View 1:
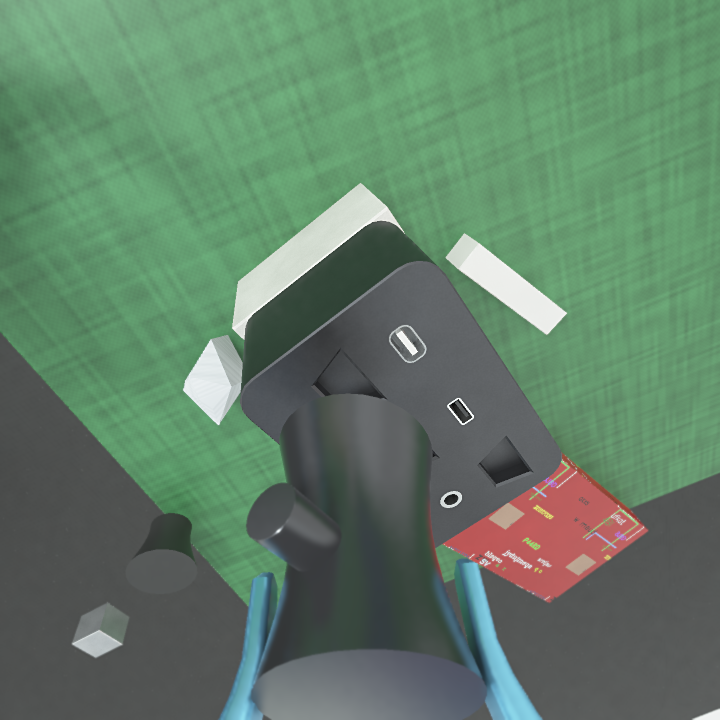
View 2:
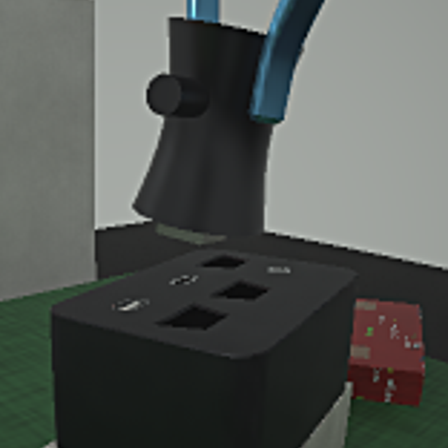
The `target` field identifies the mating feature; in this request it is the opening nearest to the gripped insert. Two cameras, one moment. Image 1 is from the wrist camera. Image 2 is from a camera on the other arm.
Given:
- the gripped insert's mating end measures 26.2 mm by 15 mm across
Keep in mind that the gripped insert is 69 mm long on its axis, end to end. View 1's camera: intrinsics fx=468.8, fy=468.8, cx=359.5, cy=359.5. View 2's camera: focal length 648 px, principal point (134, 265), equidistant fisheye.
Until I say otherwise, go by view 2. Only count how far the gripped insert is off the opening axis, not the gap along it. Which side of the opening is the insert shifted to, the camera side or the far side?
The camera side, 1.8 mm.
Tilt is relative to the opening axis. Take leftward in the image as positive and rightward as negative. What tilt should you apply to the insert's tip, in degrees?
-11°
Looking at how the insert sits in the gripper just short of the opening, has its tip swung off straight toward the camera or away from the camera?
Its tip has swung 3° away from the camera.
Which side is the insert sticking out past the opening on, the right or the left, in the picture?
left
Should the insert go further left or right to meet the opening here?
right
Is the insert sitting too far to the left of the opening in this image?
Yes
